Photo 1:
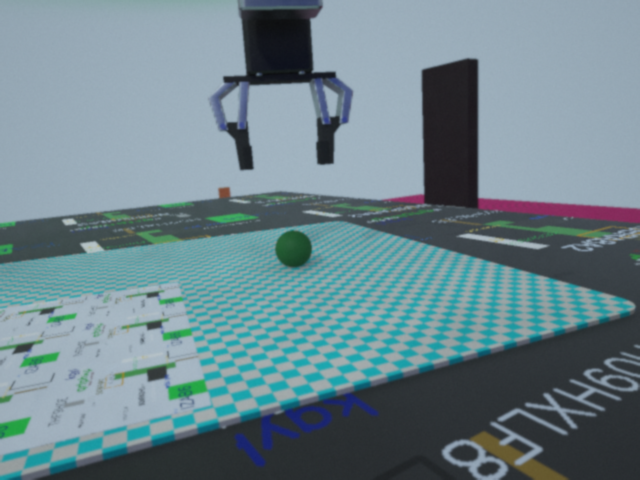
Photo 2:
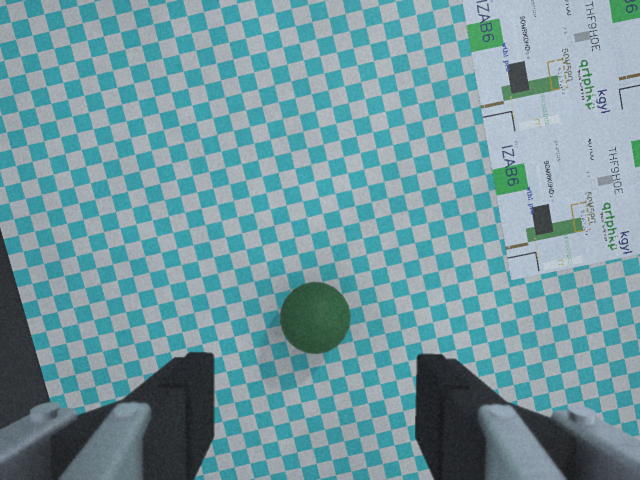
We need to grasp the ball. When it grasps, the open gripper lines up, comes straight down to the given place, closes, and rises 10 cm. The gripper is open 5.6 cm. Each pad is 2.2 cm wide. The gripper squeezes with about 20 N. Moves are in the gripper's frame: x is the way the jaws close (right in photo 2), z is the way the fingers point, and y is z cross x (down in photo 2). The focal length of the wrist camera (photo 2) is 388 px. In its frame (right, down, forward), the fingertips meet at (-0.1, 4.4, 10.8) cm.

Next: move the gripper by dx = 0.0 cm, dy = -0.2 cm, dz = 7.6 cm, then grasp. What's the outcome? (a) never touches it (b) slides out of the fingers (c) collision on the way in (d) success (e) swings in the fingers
d

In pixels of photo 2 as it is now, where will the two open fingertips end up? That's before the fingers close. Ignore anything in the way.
(256, 317) and (374, 318)
